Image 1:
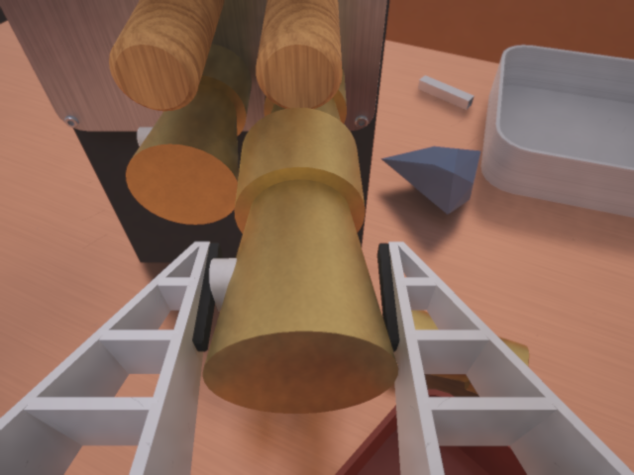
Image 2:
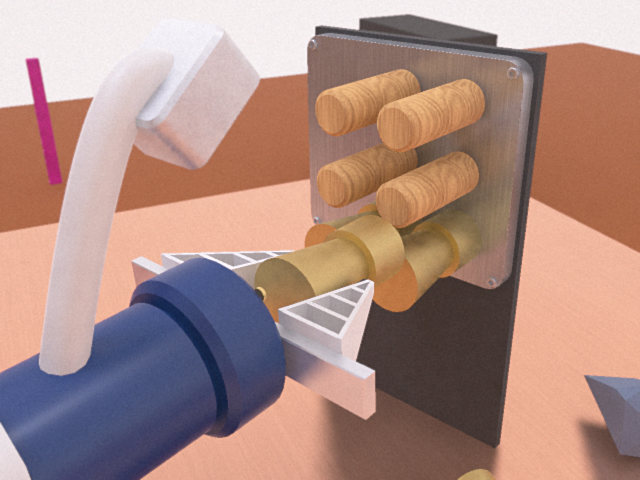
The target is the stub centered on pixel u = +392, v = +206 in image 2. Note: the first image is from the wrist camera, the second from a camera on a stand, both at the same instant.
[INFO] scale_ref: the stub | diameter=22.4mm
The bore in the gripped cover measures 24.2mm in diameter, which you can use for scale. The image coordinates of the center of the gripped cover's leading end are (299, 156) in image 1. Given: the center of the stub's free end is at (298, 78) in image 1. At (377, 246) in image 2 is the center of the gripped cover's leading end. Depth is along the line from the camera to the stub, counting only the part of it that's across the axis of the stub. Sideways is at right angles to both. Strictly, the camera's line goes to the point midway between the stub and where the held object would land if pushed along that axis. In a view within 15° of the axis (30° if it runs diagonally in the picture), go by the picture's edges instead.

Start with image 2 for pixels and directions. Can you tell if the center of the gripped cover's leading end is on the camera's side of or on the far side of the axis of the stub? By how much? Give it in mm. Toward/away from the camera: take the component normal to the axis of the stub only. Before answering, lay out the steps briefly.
Image 2: leading end at (377, 246), stub at (392, 206)
Image 1: leading end at (299, 156), stub at (298, 78)
Let g be the gap along the axis, d the offset away from image 2's camera, and s the offset downward in image 2
s ≈ 13.1 mm
In image 2 it looks 14.4 mm out along the axis: 0.66 g + 0.75 d - 0.02 s = 14.4
In image 1 it looks 1.3 mm across the axis (right is positive): -0.74 d + 0.67 s = 1.3
Solving: g = 10.7 mm, d = 10.1 mm
=> far side, 10.1 mm
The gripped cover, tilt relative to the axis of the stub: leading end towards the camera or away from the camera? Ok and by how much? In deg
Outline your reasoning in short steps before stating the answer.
If it were straight, the gripped cover would be seen about 44° from end-on
It's seen about 42° from end-on
Its tail end leans 44 - 42 = 2° towards the camera, so its leading end points away from the camera
=> away, 2 degrees
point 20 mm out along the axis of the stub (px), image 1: (296, 126)
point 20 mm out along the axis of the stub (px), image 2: (365, 220)
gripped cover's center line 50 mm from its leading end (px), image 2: (305, 287)
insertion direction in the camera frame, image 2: [0.66, -0.33, 0.67]
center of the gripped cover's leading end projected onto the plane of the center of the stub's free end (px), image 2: (391, 238)
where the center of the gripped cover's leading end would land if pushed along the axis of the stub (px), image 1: (300, 131)
